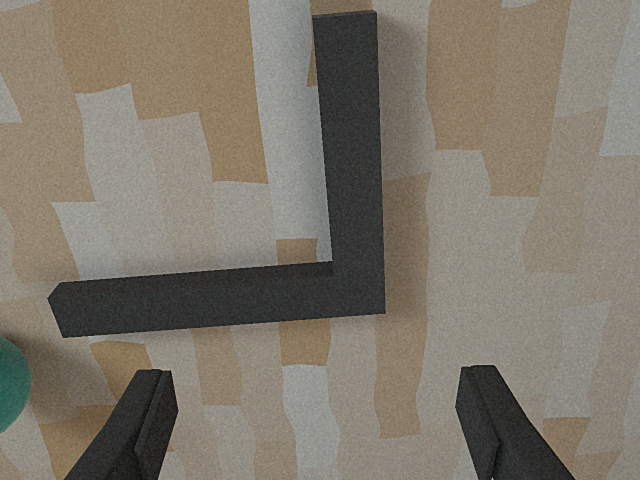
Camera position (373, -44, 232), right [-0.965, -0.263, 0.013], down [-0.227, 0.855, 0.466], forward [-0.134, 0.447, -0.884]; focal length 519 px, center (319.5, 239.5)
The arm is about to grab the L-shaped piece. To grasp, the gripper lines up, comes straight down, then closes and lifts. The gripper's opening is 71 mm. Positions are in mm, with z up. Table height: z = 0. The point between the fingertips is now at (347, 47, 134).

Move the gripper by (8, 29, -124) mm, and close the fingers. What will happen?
A finger hits the L-shaped piece on the way in.

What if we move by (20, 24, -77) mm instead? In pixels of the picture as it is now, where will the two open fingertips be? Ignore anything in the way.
(161, 286) and (339, 284)

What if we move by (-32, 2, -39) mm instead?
(300, 326) and (516, 324)

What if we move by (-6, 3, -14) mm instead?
(205, 365) and (459, 362)

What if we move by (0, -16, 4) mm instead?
(180, 353) and (488, 349)

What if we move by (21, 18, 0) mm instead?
(83, 425) and (354, 422)

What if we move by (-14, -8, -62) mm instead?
(259, 253) and (460, 251)

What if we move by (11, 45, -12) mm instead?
(128, 460) and (358, 457)

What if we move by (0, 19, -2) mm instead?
(167, 436) and (429, 432)
